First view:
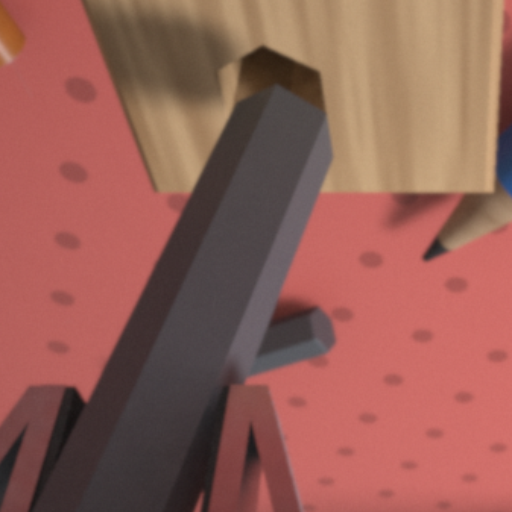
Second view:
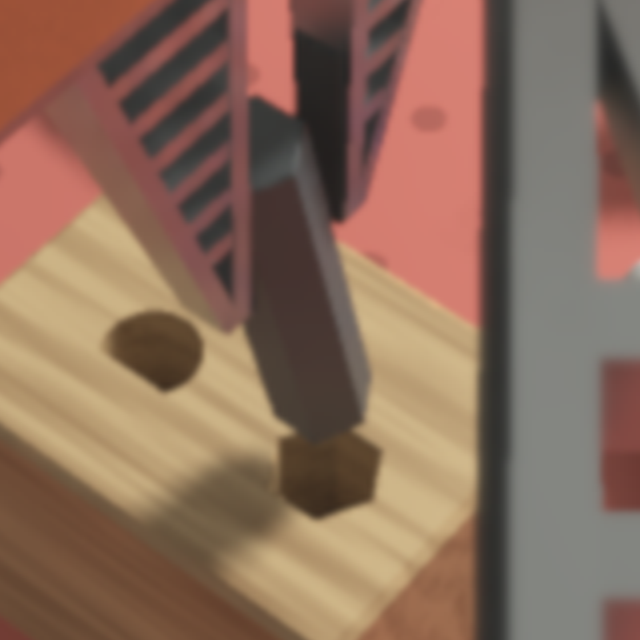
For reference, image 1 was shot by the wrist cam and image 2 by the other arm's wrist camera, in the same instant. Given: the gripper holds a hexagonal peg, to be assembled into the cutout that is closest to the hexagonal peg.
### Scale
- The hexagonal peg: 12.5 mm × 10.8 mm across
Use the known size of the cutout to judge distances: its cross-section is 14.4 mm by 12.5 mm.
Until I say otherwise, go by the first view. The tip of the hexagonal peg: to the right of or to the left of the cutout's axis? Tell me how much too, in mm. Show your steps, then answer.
Tip at (286, 128), cutout at (272, 97)
Gap along the axis ≈ 8.9 mm
Pushed straight in, it lands at (293, 79)
Its miss has a component of 18.1 px right
Scale that way ≈ 8.32 px/mm
Offset = 18.1 / 8.32 = 2.2 mm
Final answer: right, 2.2 mm
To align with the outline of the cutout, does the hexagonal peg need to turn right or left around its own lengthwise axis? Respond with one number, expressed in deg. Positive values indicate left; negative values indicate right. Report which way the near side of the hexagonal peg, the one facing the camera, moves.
0
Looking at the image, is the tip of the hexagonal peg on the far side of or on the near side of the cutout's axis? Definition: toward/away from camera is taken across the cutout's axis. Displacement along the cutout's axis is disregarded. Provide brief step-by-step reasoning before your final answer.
The first view: tip at (286, 128), cutout at (272, 97)
The second view: tip at (323, 397), cutout at (325, 469)
Let g be the gap along the axis, d the offset away from the first view's camera, and s the offset to the right in the first view
s ≈ 2.2 mm
In the first view it looks 2.9 mm out along the axis: 0.62 g + 0.78 d - 0.01 s = 2.9
In the second view it looks 8.3 mm out along the axis: 0.56 g - 0.7 d + 0.45 s = 8.3
Solving: g = 8.9 mm, d = -3.3 mm
Final answer: near side
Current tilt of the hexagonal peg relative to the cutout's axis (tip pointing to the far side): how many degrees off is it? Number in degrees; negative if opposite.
-4
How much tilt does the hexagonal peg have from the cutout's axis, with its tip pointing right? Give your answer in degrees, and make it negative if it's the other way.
11
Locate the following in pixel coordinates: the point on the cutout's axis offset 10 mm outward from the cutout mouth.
(264, 152)
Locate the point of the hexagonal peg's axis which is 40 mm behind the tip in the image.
(163, 406)
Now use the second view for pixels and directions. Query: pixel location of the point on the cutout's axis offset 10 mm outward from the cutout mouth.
(323, 420)
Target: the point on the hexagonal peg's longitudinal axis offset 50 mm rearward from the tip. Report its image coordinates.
(257, 179)
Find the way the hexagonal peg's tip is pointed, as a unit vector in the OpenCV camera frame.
[0.07, 0.55, 0.83]
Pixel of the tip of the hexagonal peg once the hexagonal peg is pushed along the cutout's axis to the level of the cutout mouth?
(324, 441)
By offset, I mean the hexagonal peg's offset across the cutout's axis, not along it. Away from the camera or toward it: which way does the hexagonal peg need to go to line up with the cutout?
toward
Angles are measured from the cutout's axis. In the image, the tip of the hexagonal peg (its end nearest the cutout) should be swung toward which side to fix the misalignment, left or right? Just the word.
left
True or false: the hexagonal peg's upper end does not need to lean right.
false
